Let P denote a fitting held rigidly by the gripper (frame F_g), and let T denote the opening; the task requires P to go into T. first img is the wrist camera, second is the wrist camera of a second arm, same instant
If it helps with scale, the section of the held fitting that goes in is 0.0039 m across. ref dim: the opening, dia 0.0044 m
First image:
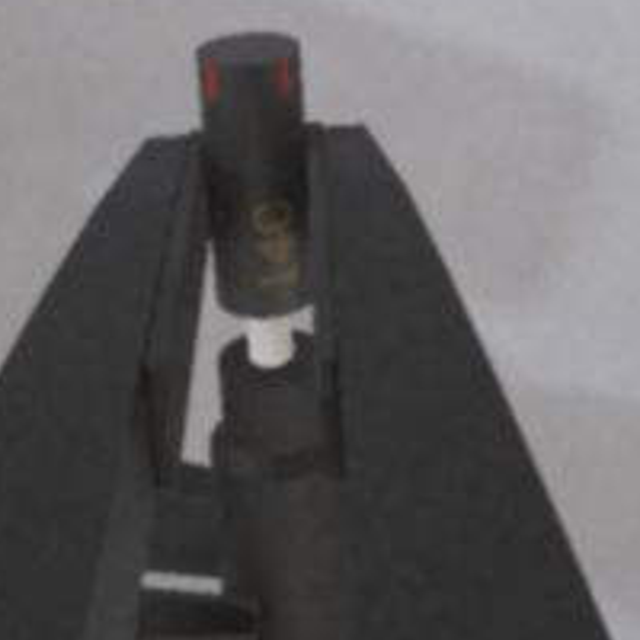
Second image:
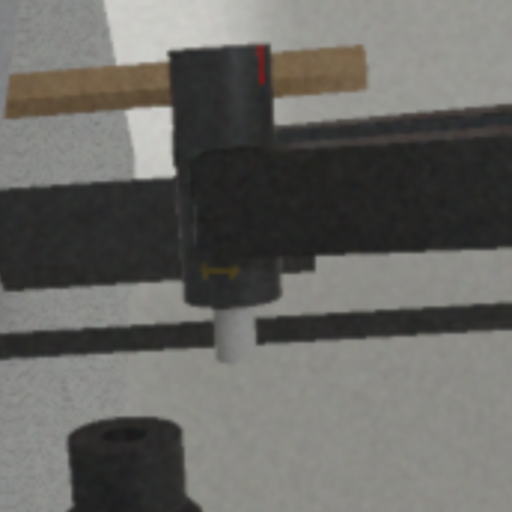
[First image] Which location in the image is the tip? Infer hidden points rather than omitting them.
(271, 355)

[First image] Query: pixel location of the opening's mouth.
(272, 356)

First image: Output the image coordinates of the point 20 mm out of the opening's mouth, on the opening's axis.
(258, 167)

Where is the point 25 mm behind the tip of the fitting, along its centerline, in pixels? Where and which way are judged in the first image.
(251, 93)

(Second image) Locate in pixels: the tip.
(236, 358)

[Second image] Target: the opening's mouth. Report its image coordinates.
(124, 434)

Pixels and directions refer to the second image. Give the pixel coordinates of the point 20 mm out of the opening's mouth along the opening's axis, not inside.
(108, 230)

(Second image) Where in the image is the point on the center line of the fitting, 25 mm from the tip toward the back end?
(221, 94)

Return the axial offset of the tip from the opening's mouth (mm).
6.6 mm

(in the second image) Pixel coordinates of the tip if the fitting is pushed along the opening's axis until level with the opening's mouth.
(239, 423)

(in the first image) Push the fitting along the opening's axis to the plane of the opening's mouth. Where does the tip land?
(276, 422)

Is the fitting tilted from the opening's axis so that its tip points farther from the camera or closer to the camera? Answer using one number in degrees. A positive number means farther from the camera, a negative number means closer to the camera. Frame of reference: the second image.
0

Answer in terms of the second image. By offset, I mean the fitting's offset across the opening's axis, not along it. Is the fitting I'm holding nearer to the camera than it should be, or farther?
It's farther than it should be.

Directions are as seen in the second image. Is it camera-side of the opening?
No.

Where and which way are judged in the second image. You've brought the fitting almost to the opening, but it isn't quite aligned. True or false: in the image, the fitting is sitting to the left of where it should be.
False

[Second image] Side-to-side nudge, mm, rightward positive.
-11.2 mm
